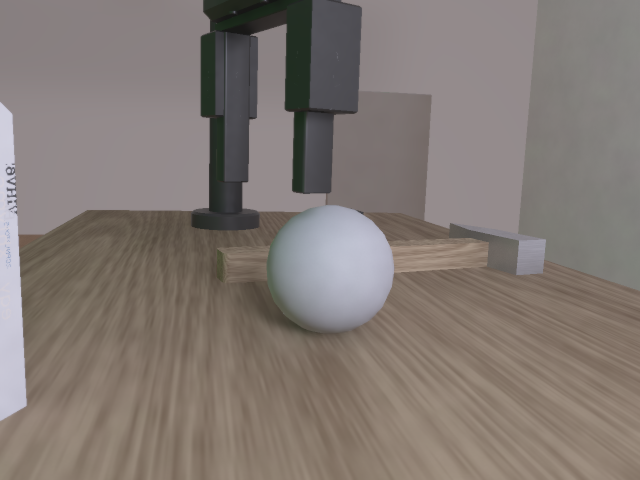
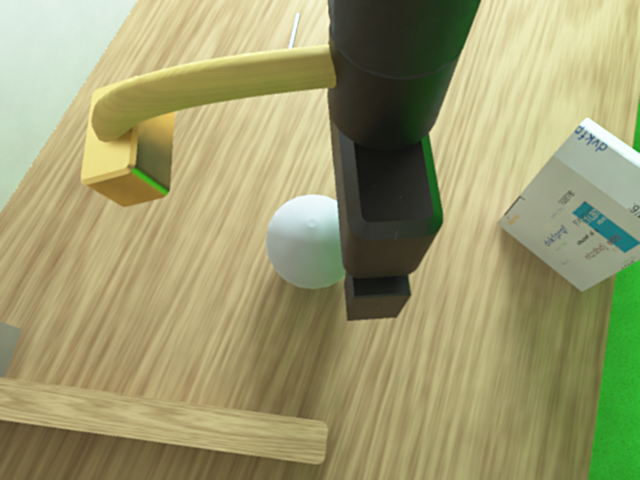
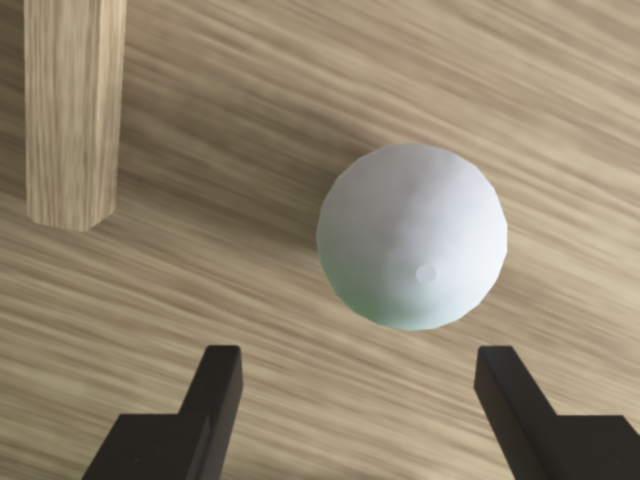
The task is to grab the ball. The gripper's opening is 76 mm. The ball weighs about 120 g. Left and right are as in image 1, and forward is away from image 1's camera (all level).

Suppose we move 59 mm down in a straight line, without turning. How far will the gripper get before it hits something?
About 22 mm
